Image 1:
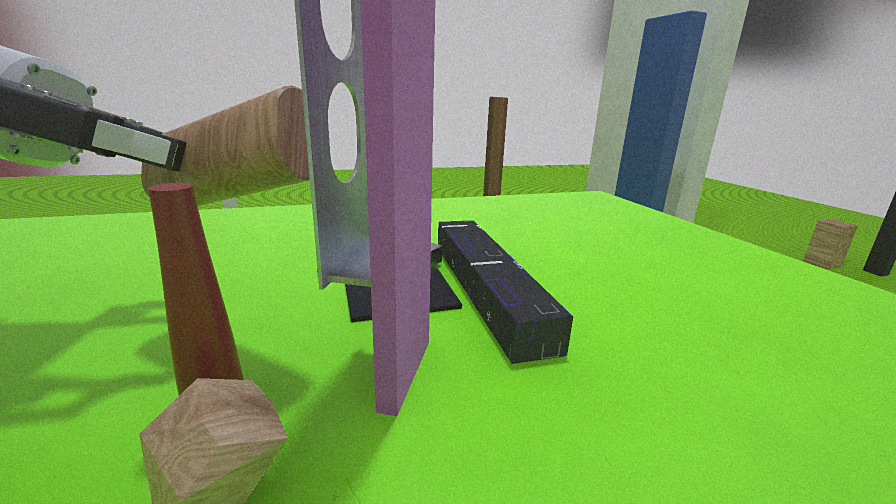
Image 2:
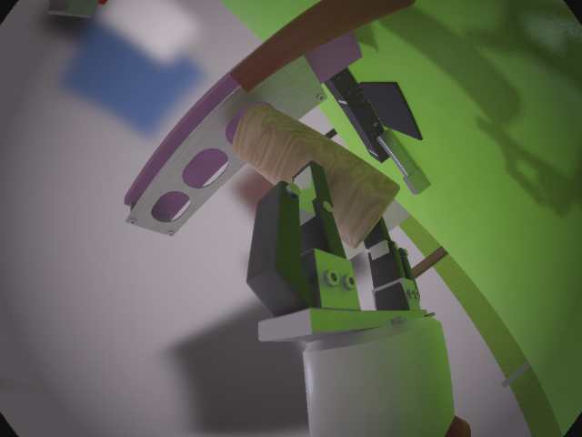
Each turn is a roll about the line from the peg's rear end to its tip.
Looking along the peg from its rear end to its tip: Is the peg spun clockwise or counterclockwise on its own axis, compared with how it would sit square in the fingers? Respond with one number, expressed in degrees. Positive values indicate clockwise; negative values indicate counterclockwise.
-16
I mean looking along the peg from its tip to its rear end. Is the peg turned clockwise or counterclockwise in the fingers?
Clockwise
